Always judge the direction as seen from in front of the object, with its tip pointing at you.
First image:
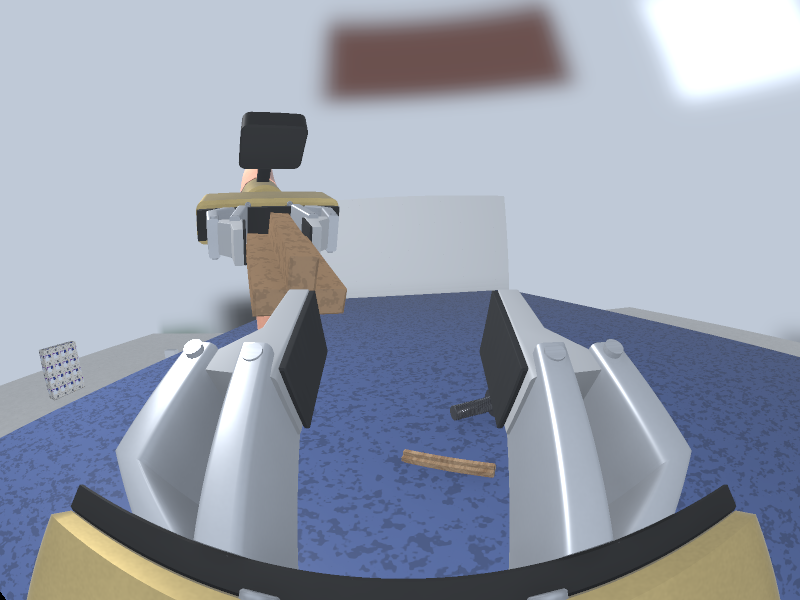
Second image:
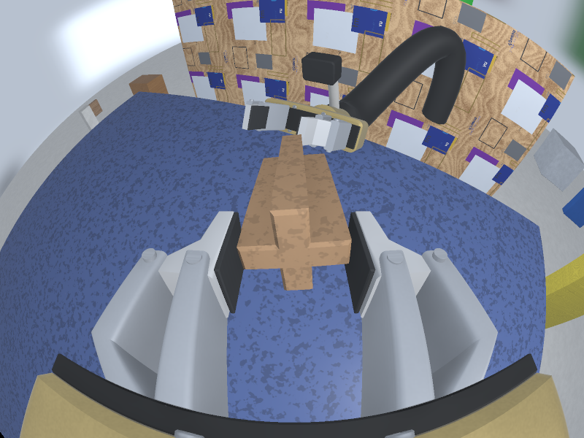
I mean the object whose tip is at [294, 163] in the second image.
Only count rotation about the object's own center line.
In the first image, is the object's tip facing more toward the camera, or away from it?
toward

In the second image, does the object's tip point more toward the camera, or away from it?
away

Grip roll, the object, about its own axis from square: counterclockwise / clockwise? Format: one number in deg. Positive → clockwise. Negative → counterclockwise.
+5
